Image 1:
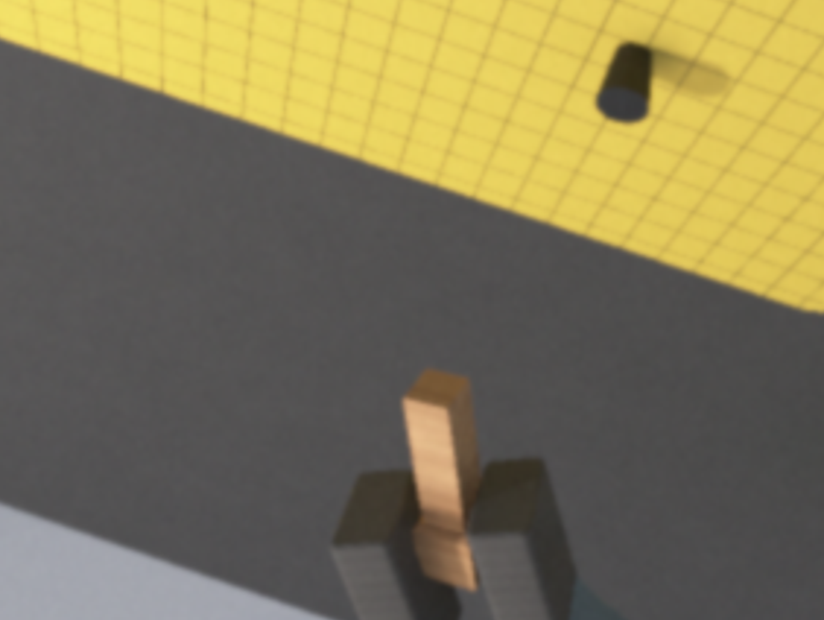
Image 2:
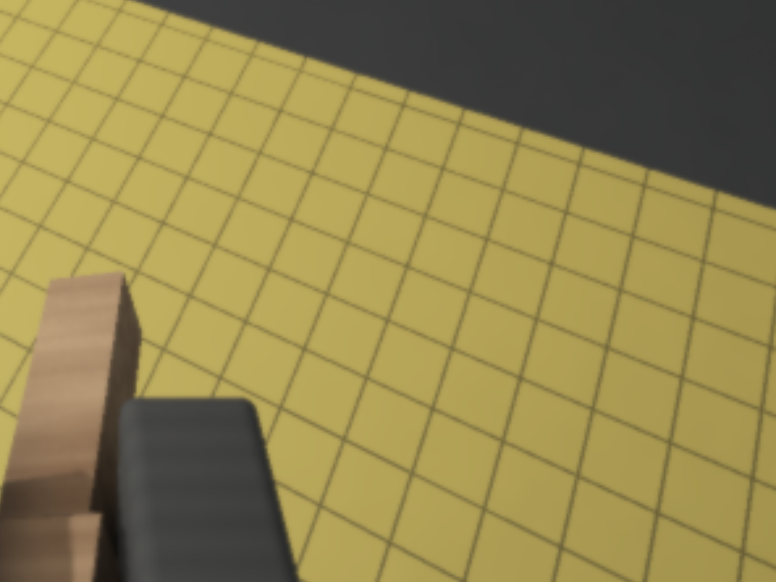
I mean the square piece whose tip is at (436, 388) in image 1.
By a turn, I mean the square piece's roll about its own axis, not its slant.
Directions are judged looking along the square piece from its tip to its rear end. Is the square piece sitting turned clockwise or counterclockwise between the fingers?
Clockwise
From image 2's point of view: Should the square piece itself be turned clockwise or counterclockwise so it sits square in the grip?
Clockwise
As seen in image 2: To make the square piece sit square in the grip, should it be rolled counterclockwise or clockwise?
Clockwise
